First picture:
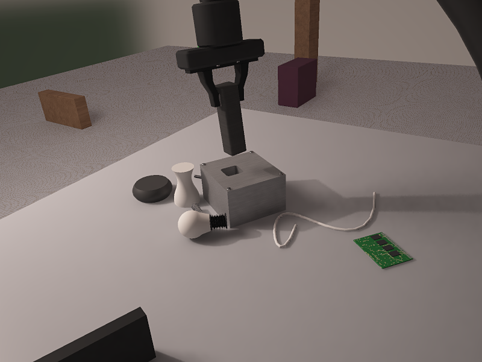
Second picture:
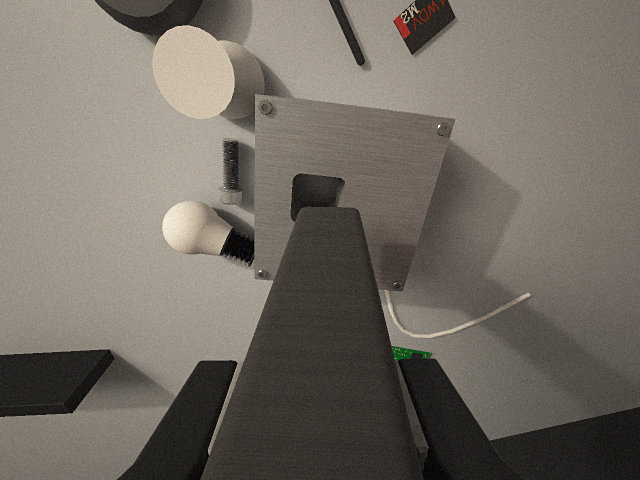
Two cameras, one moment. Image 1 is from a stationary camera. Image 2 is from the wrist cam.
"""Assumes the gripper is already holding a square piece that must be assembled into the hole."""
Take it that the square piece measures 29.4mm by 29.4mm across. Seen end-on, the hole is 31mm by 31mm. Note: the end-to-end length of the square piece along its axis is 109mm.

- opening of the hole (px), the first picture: (232, 170)
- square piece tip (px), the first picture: (235, 150)
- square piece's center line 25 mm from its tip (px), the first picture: (232, 136)
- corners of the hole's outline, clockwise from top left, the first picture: (219, 169), (236, 165), (244, 171), (227, 176)
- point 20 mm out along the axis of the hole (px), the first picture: (231, 159)
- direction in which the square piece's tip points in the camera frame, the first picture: [0.13, 0.87, 0.47]
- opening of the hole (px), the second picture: (317, 201)
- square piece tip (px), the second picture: (328, 235)
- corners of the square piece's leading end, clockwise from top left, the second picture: (298, 206), (360, 207), (357, 262), (299, 261)
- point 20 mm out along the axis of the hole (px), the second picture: (317, 213)
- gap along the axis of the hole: 36.4 mm
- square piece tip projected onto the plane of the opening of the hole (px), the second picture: (326, 209)
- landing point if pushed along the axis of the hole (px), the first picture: (236, 170)
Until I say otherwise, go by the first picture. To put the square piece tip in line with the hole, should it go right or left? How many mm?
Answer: 7.3 mm left
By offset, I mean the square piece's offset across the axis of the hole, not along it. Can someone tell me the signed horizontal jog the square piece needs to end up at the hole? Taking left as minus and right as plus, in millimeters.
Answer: -7.3 mm
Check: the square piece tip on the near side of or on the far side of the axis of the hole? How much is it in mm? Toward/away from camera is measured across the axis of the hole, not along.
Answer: 1.6 mm to the near side
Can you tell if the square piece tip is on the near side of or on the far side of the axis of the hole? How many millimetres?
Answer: 1.6 mm to the near side
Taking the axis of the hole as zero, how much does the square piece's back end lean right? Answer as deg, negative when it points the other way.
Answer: -4.2
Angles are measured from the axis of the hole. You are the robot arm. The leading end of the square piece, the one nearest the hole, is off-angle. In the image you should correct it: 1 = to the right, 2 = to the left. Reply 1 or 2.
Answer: 2
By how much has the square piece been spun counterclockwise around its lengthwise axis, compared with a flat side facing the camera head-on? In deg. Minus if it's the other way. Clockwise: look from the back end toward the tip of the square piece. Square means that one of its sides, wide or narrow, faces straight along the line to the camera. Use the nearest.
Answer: 29.0
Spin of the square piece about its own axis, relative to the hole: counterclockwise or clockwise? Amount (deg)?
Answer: 6.4 degrees counterclockwise
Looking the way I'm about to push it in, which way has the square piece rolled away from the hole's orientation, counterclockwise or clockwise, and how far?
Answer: Counterclockwise, 6.4°.
